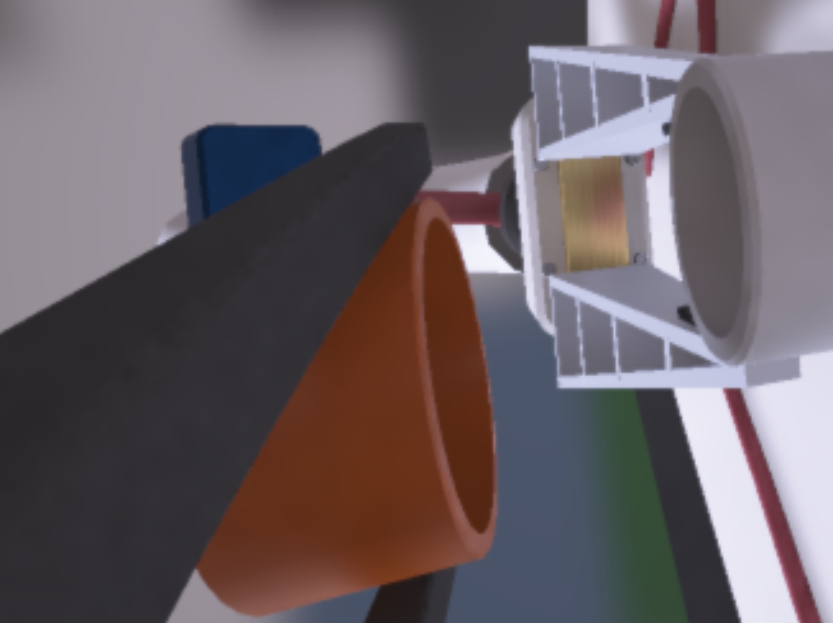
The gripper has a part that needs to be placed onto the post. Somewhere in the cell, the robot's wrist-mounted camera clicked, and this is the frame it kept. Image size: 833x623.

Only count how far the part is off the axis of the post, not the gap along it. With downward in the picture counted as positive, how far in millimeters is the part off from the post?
+13.8 mm

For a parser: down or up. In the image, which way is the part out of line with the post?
down

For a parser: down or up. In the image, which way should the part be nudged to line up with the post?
up

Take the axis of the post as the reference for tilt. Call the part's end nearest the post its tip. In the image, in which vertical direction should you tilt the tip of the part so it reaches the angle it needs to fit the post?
Down

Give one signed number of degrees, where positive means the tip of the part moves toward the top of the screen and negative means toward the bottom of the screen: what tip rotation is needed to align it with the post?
-4

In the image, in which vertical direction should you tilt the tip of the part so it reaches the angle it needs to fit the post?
Down

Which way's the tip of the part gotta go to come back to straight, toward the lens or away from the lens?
Away

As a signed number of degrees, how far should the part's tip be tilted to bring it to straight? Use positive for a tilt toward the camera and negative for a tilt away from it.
-3°

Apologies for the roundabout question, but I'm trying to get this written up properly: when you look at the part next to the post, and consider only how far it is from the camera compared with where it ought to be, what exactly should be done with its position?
Move it closer to the camera
